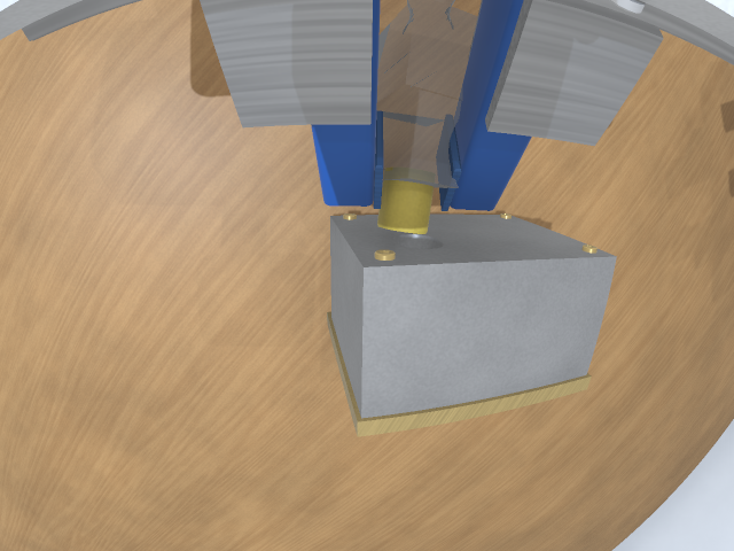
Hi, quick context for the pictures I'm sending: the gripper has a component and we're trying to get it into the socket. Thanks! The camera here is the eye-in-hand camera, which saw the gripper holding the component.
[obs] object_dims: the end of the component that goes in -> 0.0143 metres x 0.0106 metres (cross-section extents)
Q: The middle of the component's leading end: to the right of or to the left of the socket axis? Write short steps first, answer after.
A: Leading end at [401, 230], socket at [418, 241]
Gap along the axis ≈ 2.8 mm
Pushed straight in, it lands at [401, 241]
Its miss has a component of 17.1 px to the left
Scale that way ≈ 4.17 px/mm
Offset = 17.1 / 4.17 = 4.1 mm
So: Left
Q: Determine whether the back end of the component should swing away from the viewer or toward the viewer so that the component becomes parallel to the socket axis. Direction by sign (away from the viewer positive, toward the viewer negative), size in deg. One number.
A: -9
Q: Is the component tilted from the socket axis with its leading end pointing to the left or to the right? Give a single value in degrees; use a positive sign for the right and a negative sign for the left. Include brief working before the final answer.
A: Leading end at [401, 230]
50 mm back along its center line: [427, 34]
If it were straight, that would be at [406, 20]
The difference has a component of 20.6 px to the right
At about 4.22 px/mm, that's 20.6 / 4.22 = 4.9 mm
Its back end leans asin(4.9 / 50) = 6° that way, so its leading end points to the left
So: -6
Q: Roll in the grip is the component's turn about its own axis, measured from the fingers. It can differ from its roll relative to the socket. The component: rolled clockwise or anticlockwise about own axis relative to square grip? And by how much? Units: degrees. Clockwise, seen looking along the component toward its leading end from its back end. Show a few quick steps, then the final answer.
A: Across its leading end, its midline runs from [381, 227] to [420, 232]
Square in the fingers, that would run from [380, 227] to [422, 233]
So it's rolled about 17° anticlockwise
So: Anticlockwise, 17 degrees
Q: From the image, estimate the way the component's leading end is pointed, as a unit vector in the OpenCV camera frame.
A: [-0.13, 0.97, 0.18]
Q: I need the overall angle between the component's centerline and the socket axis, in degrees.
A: 11 degrees
